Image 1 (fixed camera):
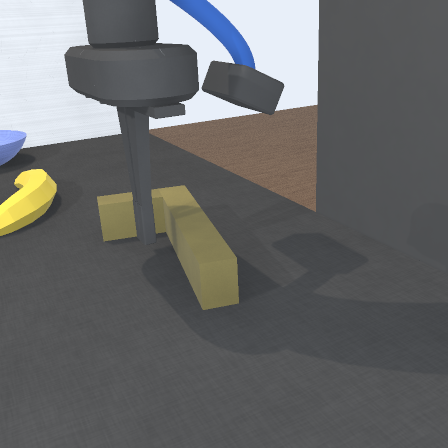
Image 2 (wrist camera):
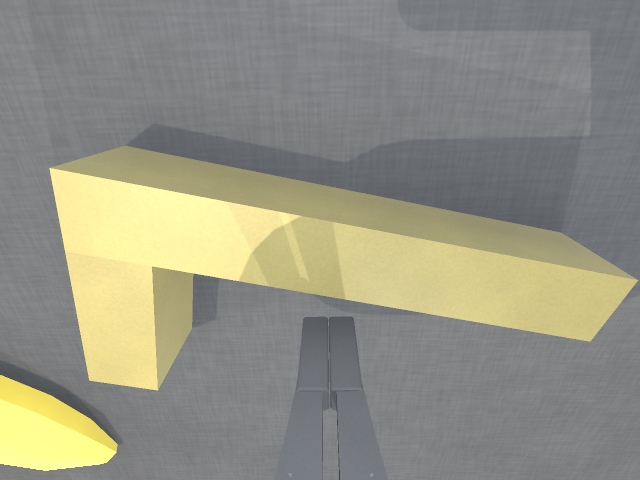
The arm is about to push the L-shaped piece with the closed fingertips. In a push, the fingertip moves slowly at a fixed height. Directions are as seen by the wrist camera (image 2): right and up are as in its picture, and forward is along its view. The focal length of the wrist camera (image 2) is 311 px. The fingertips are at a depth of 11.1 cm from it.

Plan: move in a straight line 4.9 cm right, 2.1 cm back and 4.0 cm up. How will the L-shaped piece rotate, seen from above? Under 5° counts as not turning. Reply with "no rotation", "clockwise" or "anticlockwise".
anticlockwise
